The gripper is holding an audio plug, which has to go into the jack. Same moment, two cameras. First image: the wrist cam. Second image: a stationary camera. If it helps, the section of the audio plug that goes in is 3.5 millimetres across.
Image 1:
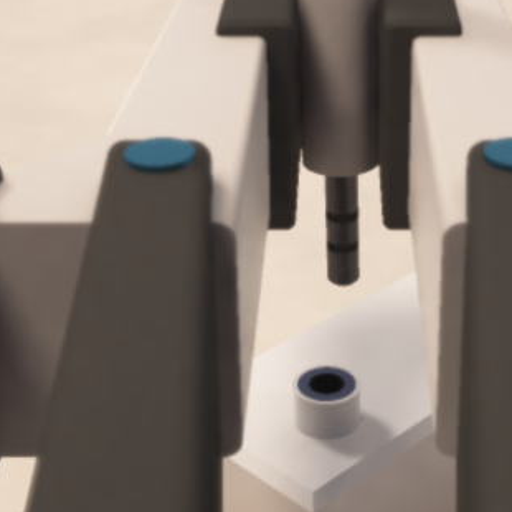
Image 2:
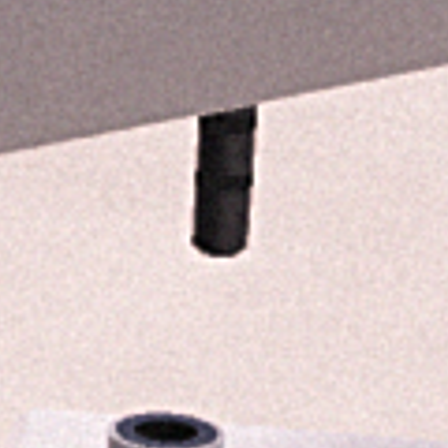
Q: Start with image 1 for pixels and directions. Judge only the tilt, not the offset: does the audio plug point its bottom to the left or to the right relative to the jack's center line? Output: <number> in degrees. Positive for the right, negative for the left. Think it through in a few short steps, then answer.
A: Bottom at [343, 281]
30 mm back along its center line: [337, 12]
If it were straight, that would be at [343, 13]
The difference has a component of 6.0 px to the left
At about 10.14 px/mm, that's 6.0 / 10.14 = 0.6 mm
Its upper end leans asin(0.6 / 30) = 1° that way, so its bottom points to the right
Final answer: 1
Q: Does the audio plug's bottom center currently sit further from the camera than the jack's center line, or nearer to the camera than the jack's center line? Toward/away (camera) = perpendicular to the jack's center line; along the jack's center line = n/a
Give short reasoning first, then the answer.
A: Image 1: bottom at [343, 281], jack at [326, 383]
Image 2: bottom at [219, 252], jack at [166, 431]
Let g be the gap along the axis, d the offset away from image 1's camera, and s the offset to the right in image 1
s ≈ 1.8 mm
In image 1 it looks 10.7 mm out along the axis: 0.83 g + 0.56 d = 10.7
In image 2 it looks 2.5 mm across the axis (right is positive): 0.75 d + 0.67 s = 2.5
Solving: g = 11.7 mm, d = 1.7 mm
Final answer: further
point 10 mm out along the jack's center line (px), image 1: [326, 303]
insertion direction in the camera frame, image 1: [0.00, 0.93, 0.36]
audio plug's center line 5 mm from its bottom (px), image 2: [224, 171]
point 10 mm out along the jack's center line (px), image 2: [176, 277]
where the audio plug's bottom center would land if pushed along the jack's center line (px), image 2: [206, 435]
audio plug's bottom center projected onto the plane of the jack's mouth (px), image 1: [343, 374]
